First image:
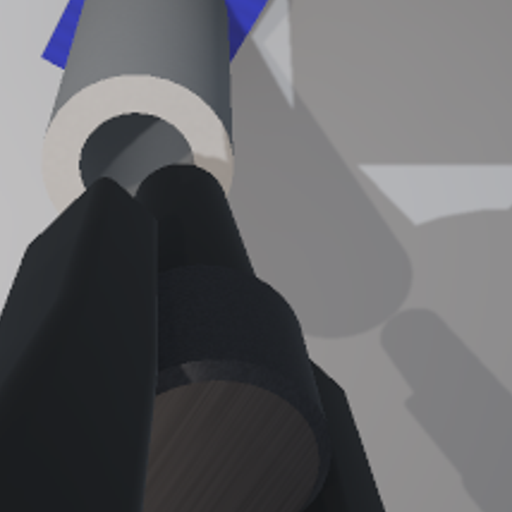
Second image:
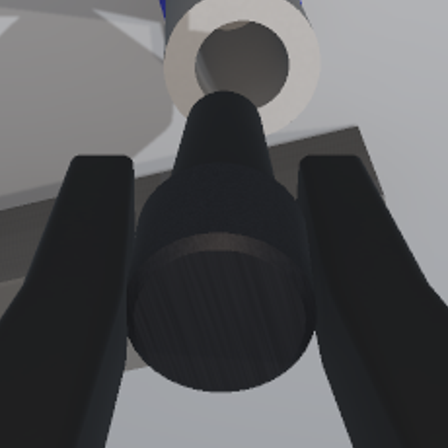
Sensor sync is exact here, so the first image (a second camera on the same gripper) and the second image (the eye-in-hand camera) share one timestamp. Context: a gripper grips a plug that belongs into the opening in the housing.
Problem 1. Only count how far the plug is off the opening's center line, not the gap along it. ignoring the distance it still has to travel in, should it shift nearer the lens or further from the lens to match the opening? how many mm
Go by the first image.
further from the lens, 1.2 mm

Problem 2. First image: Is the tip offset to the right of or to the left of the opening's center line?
Right

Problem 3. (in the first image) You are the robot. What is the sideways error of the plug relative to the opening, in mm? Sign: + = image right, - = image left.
+4.6 mm

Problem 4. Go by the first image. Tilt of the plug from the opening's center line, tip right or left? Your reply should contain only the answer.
Left

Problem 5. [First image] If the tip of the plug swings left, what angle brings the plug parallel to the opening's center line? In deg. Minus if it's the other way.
-4
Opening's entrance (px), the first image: [136, 167]
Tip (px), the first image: [179, 206]
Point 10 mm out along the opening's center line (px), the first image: [131, 209]
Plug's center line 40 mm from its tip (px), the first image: [211, 459]
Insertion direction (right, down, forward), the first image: [0.05, -0.54, 0.84]
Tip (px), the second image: [223, 125]
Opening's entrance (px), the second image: [242, 66]
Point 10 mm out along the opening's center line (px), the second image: [247, 92]
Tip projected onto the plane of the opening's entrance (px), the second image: [220, 96]
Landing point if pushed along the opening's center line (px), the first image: [182, 160]

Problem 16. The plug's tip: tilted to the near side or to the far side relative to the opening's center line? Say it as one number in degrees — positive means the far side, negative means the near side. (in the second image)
-3

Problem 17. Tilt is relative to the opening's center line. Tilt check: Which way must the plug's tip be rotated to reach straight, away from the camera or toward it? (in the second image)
The tip must be rotated 3° away from the camera.

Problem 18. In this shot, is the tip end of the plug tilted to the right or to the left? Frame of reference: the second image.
It's tilted to the right.

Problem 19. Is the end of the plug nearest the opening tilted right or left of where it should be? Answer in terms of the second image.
right
